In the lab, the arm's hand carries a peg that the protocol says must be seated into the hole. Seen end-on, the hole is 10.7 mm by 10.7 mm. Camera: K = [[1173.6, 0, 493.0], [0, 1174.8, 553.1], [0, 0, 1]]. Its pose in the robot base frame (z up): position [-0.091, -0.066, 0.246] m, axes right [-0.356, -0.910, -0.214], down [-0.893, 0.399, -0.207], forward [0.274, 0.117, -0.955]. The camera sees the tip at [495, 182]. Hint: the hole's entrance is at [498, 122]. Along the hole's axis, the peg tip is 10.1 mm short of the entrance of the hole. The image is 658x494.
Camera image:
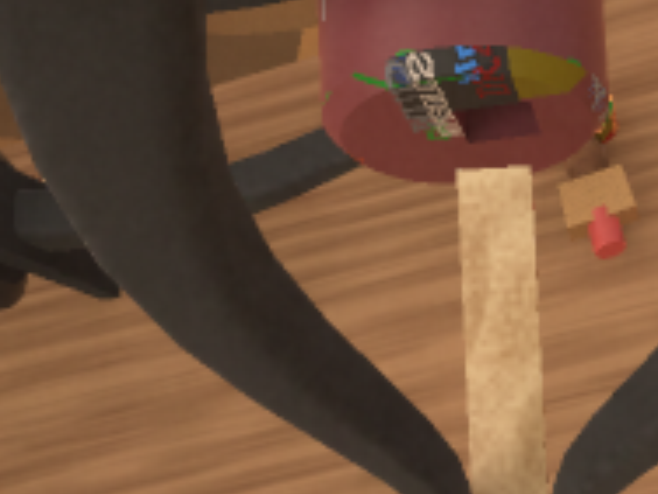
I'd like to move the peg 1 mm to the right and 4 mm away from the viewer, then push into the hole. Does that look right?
No. Twist the peg 7° anticlockwise, as seen from its rear end. Then make that move, and slide it straight in.

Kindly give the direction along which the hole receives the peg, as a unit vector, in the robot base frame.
[0.93, -0.34, 0.14]

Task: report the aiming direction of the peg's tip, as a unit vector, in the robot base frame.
[0.93, -0.35, 0.15]

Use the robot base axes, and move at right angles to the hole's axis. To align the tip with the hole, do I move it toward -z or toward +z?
-z
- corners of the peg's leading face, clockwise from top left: [456, 170], [530, 165], [532, 193], [462, 198]
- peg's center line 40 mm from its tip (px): [509, 474]
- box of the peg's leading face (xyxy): [456, 165, 532, 198]
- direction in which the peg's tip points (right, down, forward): [-0.05, -1.00, 0.07]
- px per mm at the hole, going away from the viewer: 3.2
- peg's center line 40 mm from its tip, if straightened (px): [511, 474]
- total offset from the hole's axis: 4 mm
